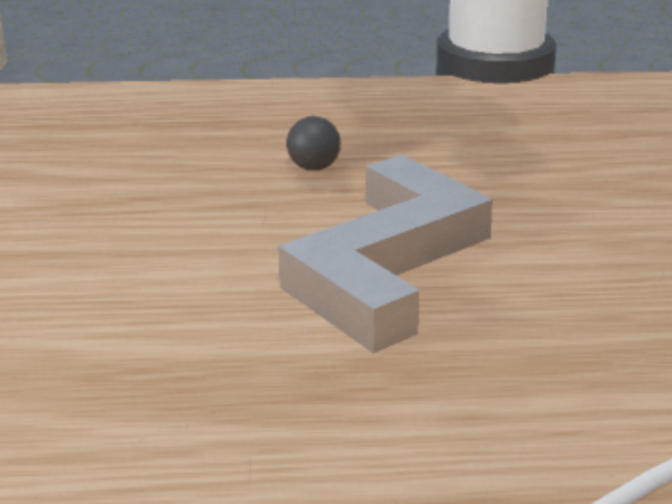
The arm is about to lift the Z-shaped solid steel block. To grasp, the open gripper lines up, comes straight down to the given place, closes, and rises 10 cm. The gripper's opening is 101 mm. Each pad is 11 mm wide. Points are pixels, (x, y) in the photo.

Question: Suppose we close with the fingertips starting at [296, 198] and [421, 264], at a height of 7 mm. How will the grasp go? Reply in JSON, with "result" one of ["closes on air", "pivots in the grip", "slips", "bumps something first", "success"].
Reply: {"result": "success"}
